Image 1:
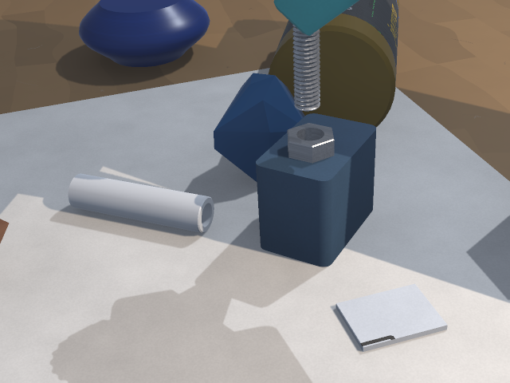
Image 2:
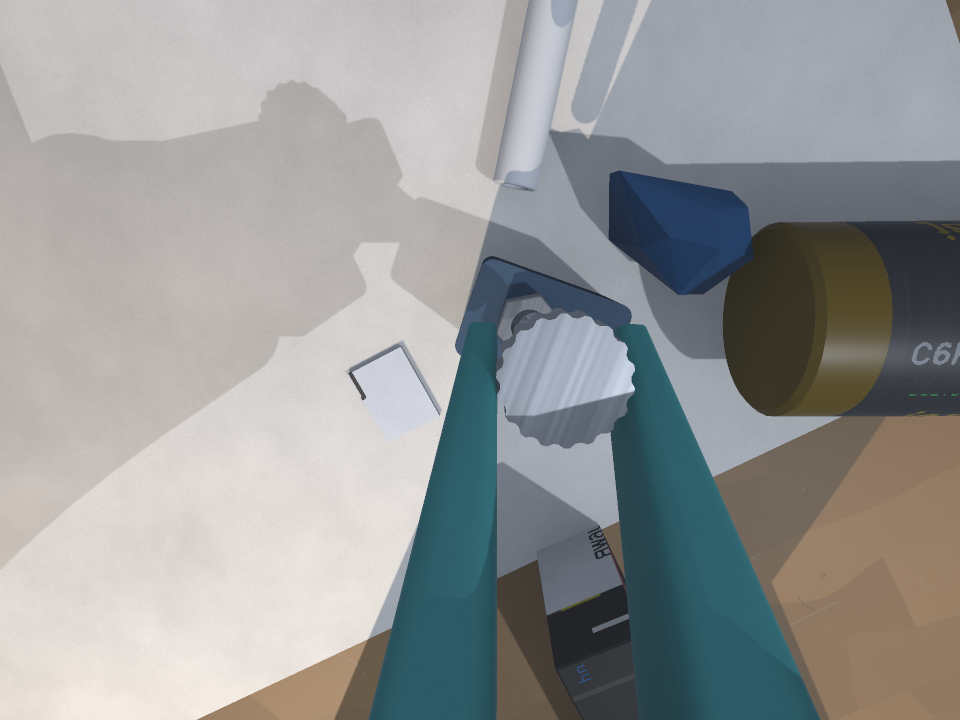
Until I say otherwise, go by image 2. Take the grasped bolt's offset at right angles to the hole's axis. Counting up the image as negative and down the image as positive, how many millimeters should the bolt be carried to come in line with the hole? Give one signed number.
+1 mm
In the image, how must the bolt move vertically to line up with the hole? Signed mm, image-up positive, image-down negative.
-1 mm
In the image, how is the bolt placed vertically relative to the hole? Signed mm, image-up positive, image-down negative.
+1 mm
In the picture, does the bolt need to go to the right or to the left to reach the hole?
It needs to go to the left.
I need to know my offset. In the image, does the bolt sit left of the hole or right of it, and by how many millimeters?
Right of it, 1 mm
